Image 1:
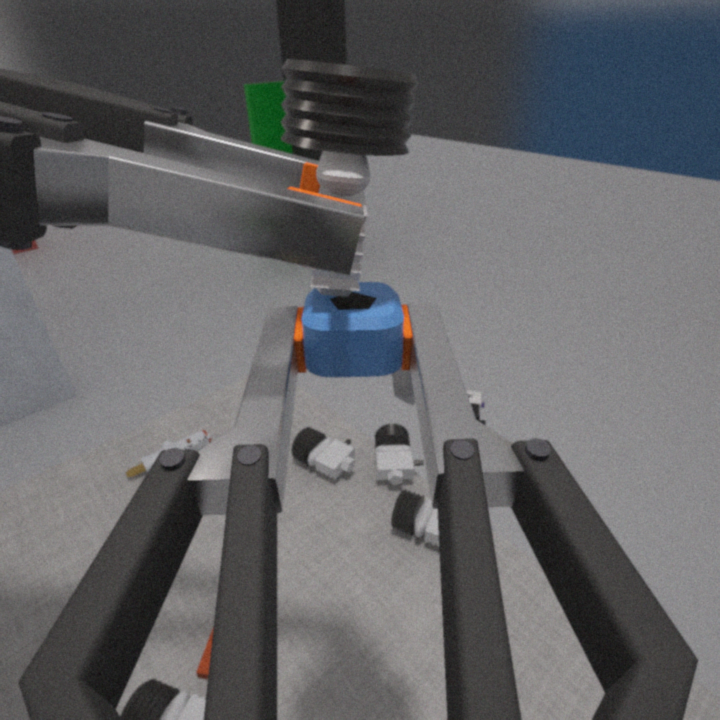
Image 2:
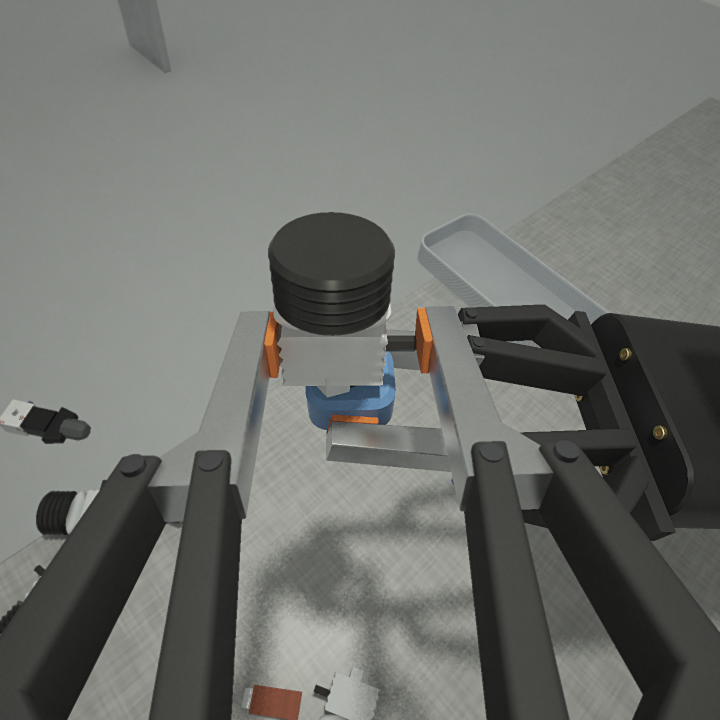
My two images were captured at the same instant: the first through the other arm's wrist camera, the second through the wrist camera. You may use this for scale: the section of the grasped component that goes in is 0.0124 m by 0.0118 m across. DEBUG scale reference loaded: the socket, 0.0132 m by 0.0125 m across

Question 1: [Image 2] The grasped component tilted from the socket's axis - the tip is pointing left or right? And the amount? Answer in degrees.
Left, 1°

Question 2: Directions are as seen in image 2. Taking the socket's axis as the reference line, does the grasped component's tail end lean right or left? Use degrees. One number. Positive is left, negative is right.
-1

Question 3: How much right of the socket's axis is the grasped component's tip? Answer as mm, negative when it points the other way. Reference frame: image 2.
-8

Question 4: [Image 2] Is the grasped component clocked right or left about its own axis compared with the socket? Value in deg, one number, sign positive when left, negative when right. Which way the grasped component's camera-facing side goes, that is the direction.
0

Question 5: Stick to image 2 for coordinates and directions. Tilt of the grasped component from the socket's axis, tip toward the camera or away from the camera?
Toward

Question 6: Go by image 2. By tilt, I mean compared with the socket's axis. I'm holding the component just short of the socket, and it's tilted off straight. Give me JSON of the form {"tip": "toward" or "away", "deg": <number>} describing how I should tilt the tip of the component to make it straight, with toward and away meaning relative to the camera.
{"tip": "away", "deg": 6}

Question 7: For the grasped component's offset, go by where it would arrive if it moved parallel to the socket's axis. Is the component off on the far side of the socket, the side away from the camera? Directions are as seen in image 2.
No

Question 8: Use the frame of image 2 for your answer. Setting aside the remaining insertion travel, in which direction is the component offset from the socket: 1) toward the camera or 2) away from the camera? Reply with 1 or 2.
1
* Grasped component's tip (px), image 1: (334, 288)
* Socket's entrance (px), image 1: (353, 301)
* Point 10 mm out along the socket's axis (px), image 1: (352, 265)
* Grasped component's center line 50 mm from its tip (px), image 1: (350, 85)
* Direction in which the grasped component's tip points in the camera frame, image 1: [-0.10, 0.86, 0.51]
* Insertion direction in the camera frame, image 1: [0.01, 0.87, 0.49]
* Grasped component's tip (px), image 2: (333, 383)
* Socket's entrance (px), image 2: (356, 371)
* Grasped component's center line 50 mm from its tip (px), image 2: (332, 256)
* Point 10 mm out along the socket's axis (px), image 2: (356, 353)
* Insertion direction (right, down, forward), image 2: [-0.02, 0.58, 0.81]
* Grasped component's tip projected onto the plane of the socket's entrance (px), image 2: (333, 384)
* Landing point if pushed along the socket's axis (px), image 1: (334, 291)

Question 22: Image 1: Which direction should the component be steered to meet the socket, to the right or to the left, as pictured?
It should be steered to the right.

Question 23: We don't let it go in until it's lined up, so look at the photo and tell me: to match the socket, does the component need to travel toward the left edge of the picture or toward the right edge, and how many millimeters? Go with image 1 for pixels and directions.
Toward the right edge, 5 mm
